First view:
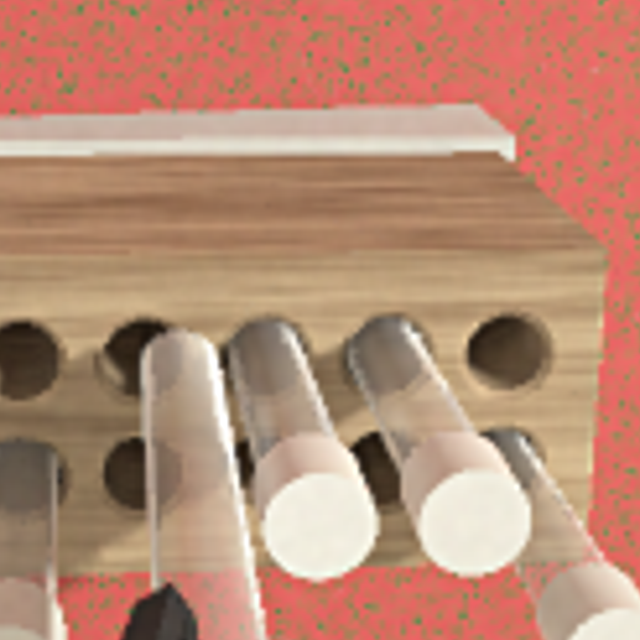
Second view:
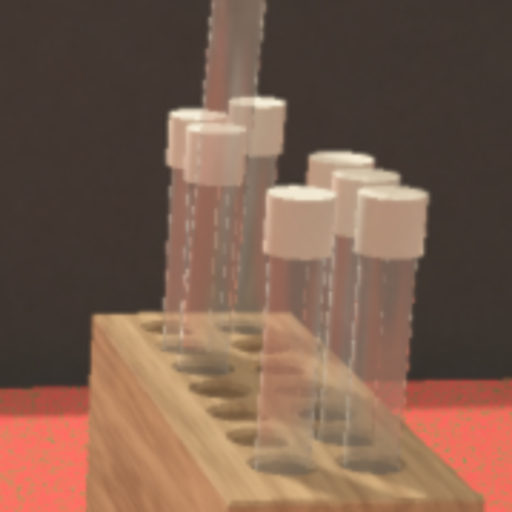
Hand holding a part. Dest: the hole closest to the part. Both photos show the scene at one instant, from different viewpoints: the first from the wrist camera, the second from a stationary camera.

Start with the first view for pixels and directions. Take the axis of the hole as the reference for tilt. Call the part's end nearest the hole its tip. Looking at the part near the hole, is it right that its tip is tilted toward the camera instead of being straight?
Yes

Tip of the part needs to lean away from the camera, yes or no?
Yes

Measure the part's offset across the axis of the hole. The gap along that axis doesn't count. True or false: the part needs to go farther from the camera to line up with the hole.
True

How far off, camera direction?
2.1 mm too close to the camera.

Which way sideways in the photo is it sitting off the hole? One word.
right

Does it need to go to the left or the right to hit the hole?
left
